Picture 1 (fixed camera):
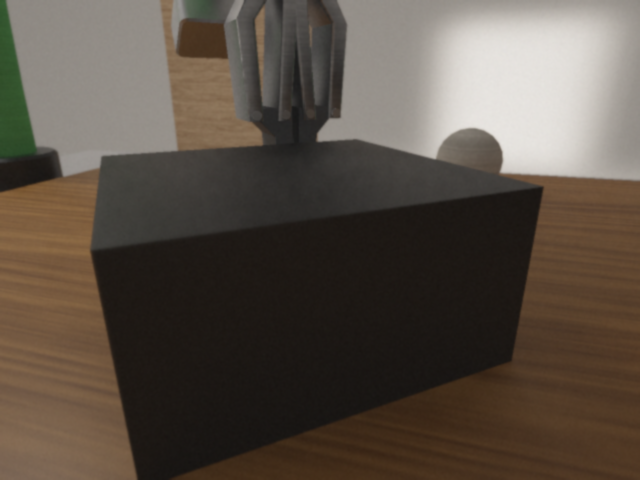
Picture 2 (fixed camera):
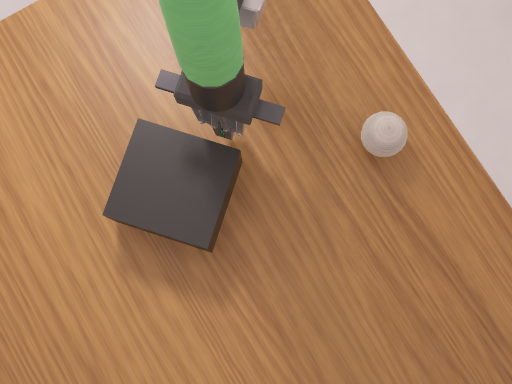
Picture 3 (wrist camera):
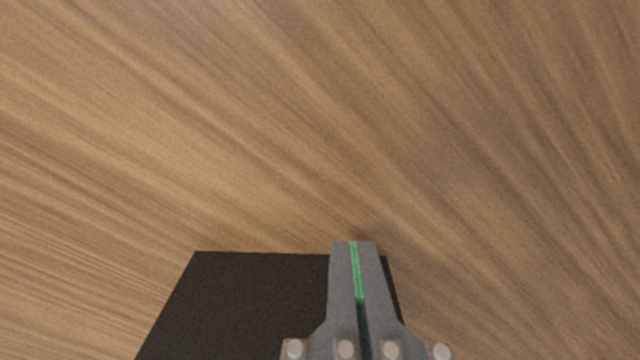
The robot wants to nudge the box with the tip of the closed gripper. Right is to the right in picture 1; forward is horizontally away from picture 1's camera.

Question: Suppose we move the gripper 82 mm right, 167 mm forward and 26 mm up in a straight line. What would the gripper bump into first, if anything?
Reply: Nothing
